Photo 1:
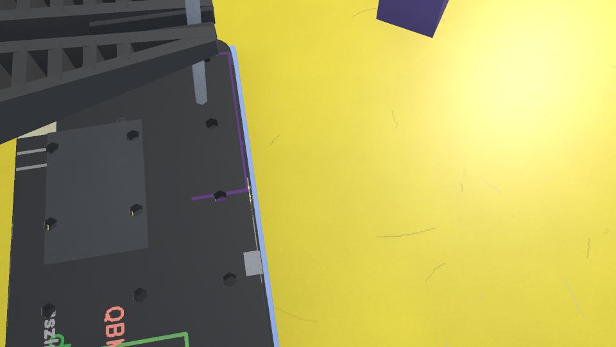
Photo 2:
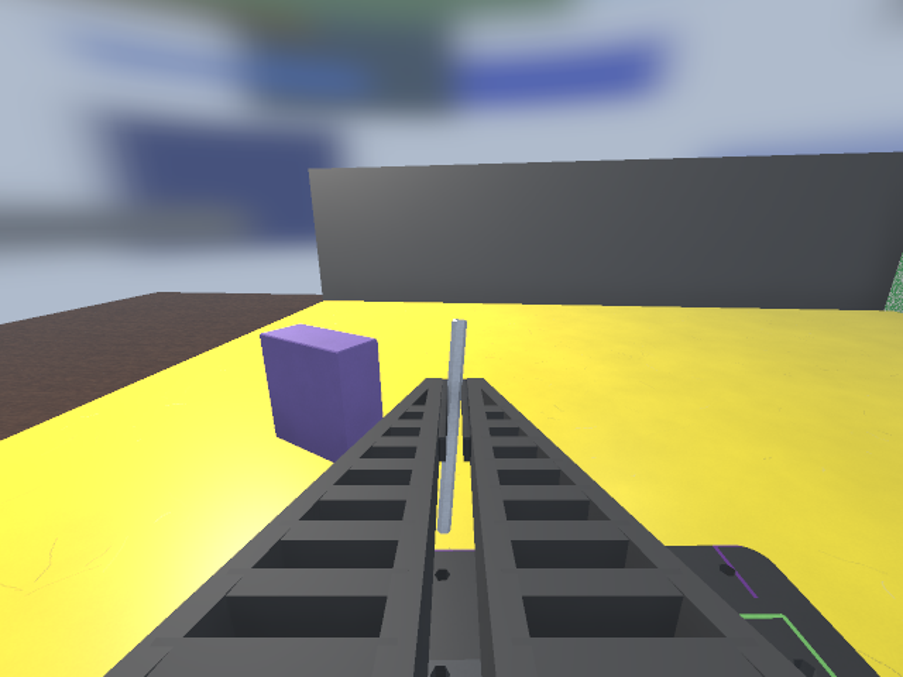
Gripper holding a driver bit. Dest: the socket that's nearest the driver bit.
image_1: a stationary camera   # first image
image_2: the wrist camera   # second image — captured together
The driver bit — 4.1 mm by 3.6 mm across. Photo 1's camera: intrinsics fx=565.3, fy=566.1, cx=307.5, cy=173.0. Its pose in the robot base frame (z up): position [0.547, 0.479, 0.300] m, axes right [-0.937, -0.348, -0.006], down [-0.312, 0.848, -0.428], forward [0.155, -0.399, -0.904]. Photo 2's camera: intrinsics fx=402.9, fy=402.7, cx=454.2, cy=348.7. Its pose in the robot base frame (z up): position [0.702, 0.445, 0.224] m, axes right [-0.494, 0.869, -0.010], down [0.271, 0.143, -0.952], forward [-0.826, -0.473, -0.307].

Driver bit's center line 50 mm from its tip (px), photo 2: (456, 367)
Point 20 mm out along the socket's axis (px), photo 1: (202, 93)

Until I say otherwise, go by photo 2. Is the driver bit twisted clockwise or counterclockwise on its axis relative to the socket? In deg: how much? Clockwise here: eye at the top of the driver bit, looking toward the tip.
Counterclockwise, 5 deg

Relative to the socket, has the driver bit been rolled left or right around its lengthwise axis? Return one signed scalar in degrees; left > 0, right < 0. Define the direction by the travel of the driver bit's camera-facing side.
-5
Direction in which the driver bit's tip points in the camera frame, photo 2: [-0.07, 0.98, 0.19]

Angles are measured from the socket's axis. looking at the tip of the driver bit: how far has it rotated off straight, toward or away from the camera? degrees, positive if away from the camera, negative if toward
-7°
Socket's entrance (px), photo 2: (442, 574)

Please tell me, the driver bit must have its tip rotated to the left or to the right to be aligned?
To the right.

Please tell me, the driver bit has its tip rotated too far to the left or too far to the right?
Too far to the left.
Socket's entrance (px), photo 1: (211, 123)
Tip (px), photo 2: (443, 530)
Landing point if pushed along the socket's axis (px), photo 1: (209, 125)
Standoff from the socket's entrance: 17.6 mm
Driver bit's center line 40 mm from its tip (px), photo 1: (194, 29)
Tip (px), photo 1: (201, 99)
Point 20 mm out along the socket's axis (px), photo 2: (441, 522)
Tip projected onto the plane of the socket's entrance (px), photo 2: (444, 576)

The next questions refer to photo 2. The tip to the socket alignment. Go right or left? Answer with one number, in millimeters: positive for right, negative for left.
-0.7

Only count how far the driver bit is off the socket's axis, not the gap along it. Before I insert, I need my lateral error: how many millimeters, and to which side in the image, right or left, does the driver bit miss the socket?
0.7 mm, right

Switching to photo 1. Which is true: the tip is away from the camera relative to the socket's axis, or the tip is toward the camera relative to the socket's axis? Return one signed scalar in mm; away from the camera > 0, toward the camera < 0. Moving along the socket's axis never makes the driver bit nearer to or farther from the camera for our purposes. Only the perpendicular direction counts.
-0.6
